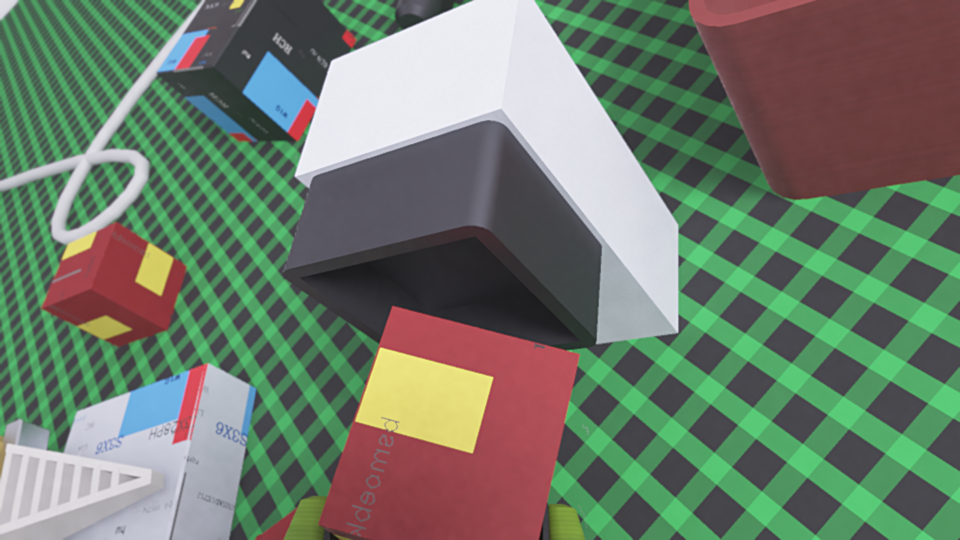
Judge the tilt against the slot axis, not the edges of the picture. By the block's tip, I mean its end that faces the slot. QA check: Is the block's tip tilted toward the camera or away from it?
The tip is tilted 6.1° toward the camera.
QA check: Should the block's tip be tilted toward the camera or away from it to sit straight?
The tip should be tilted 6.1° away from the camera.
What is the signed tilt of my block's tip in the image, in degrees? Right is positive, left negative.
7.0°
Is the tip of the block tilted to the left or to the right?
The tip is tilted to the right.
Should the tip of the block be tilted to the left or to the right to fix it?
The tip should be tilted to the left.
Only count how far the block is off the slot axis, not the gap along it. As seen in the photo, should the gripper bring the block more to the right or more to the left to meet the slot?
It should bring it more to the left.
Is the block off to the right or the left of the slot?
It's off to the right.
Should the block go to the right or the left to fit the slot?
It should go to the left.
